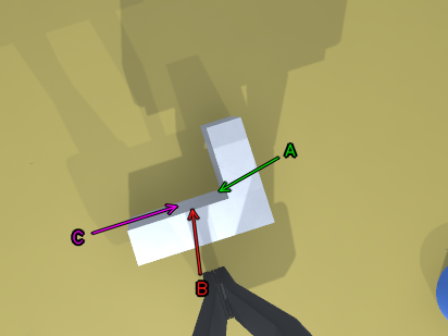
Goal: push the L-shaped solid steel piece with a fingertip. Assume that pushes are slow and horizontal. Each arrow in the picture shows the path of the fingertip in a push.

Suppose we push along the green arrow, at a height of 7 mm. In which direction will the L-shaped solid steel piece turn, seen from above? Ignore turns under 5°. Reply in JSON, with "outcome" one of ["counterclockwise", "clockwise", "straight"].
{"outcome": "straight"}
